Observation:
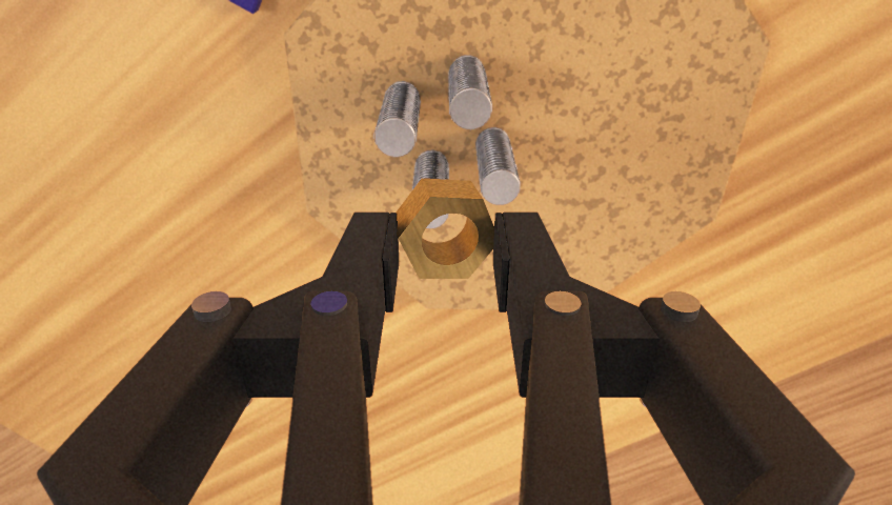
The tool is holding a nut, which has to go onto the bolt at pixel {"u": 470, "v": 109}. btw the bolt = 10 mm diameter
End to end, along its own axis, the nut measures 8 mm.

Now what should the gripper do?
Tilt the nut's tail end 12 deg left and 3 deg away from the camera, pivoting on its leading end. Shift the nut 7.1 mm right and 9.4 mm towards the camera. Then slide it straight on.
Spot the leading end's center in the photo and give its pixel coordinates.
(440, 218)
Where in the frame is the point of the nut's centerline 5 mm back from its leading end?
(446, 230)
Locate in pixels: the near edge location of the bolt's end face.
(470, 88)
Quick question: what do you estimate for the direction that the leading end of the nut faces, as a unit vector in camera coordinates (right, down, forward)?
[-0.21, -0.49, 0.85]
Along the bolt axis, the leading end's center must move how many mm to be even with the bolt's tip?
32.5 mm
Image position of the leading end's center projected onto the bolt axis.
(477, 171)
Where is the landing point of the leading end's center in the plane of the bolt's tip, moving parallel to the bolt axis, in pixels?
(441, 149)
